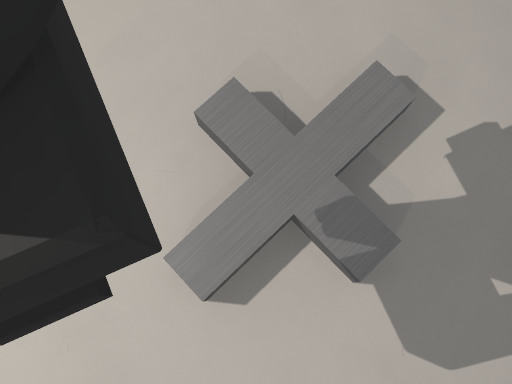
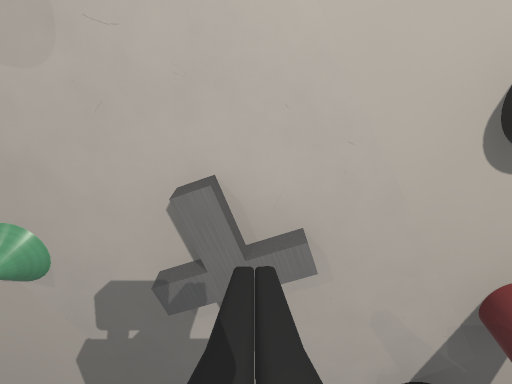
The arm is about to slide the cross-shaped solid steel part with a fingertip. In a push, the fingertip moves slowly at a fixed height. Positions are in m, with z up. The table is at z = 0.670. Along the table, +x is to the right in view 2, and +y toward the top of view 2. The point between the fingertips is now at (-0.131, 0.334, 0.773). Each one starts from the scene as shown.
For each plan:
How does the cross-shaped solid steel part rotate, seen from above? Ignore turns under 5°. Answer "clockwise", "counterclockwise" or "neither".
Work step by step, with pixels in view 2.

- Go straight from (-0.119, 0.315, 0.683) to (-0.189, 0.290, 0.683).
Center of mass: (234, 272)
Path: (271, 211) to (171, 243)
Looking along the push, its line passes 0.041 m right of the center of mass.
Pushing on the right turns it counterclockwise.
Answer: counterclockwise

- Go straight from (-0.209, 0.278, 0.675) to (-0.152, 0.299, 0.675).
Center of mass: (234, 272)
Path: (149, 250) to (225, 226)
Looking along the push, its line passes 0.036 m left of the center of mass.
Pushing on the left turns it clockwise.
Answer: clockwise

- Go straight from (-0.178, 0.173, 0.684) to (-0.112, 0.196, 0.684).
Center of mass: (234, 272)
Path: (200, 358) to (277, 339)
Looking along the push, its line passes 0.074 m right of the center of mass.
Pushing on the right turns it counterclockwise.
Answer: counterclockwise
